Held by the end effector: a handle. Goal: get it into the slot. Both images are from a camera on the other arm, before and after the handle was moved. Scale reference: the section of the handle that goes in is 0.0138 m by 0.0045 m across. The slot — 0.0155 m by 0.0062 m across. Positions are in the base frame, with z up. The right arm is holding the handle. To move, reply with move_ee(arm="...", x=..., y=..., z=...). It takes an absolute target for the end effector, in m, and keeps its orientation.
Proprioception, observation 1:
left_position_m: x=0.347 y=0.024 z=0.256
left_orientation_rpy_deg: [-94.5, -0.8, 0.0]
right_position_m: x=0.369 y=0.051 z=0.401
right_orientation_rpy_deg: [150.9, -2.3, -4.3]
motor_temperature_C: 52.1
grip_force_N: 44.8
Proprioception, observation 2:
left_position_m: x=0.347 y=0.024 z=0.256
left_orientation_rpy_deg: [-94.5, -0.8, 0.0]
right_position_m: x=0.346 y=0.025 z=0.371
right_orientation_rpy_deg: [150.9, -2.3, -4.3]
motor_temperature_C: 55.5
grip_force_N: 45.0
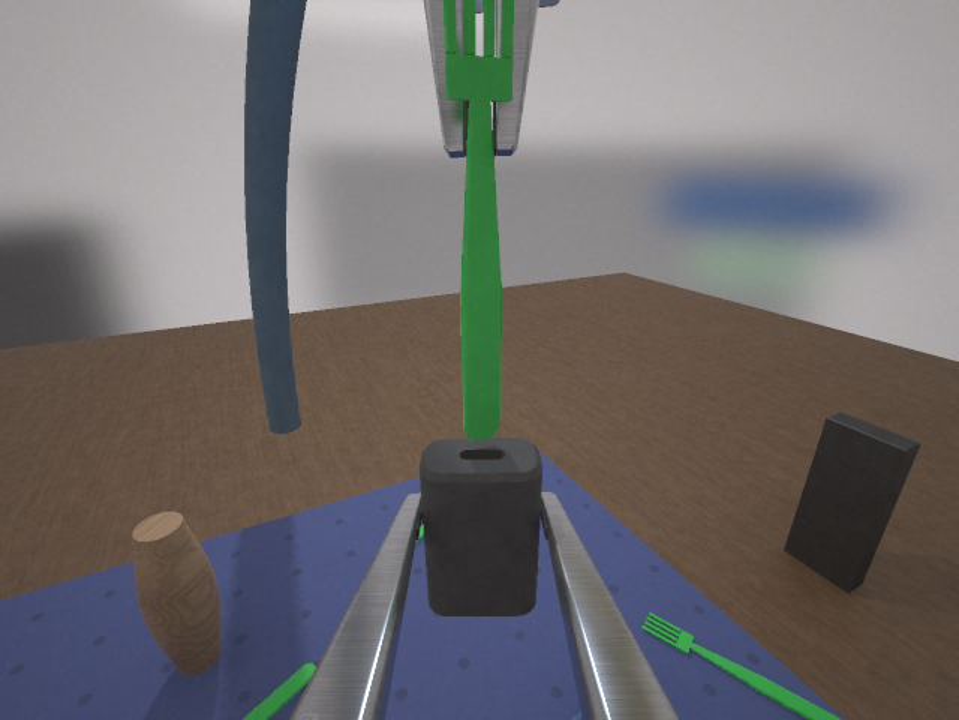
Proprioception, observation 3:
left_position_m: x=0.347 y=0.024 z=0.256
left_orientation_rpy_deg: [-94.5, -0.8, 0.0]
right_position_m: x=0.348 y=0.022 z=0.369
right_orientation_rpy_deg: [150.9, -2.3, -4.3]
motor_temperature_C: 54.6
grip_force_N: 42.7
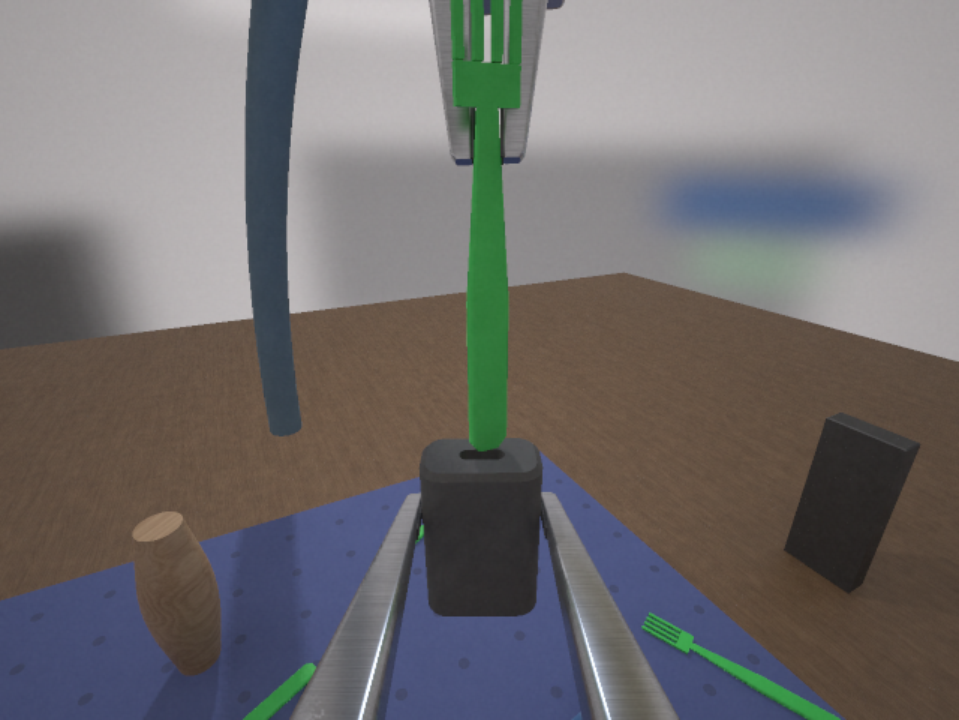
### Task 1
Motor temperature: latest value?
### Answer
54.6 C
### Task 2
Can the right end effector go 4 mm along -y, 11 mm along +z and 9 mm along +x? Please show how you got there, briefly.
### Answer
Now at x=0.348 y=0.022 z=0.369
Move by x=0.009 y=-0.004 z=0.011
x: 0.348 + 0.009 = 0.357
y: 0.022 - 0.004 = 0.018
z: 0.369 + 0.011 = 0.380
=> move_ee(arm="right", x=0.357, y=0.018, z=0.380)
